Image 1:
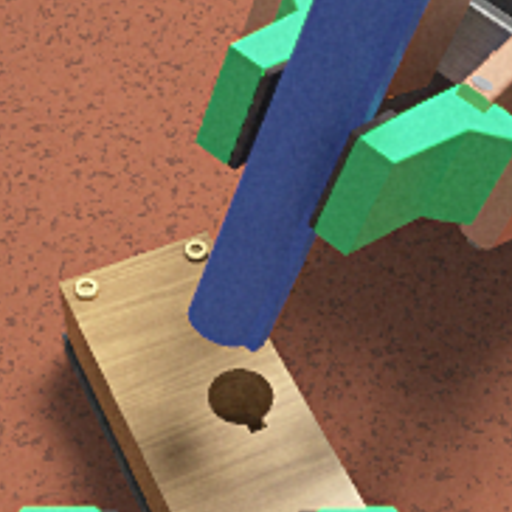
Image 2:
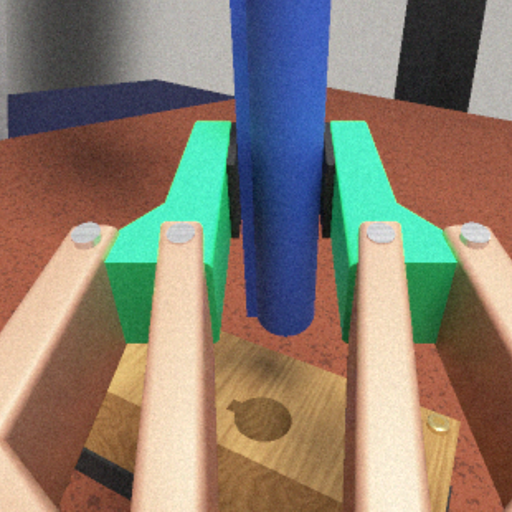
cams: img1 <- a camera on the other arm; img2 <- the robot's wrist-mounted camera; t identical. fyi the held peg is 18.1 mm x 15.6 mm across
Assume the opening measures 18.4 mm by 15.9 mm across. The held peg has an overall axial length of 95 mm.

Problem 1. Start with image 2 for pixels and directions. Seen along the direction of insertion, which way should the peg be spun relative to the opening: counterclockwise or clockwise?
It should be spun clockwise.
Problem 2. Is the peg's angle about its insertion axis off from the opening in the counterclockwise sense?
Yes.
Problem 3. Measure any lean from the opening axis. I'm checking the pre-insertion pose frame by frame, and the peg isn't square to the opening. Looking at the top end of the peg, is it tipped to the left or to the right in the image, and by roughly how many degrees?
To the left, about 4°
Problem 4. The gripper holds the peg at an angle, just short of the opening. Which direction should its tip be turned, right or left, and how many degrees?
Left, 4 degrees
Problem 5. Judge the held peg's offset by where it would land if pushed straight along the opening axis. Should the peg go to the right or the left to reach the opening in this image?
The left
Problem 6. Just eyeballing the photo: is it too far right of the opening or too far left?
It's too far right.
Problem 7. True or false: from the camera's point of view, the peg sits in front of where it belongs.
False
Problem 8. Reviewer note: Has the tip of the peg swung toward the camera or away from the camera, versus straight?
The tip has swung 21° away from the camera.
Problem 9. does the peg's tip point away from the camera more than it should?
yes
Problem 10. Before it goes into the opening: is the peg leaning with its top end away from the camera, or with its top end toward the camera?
toward
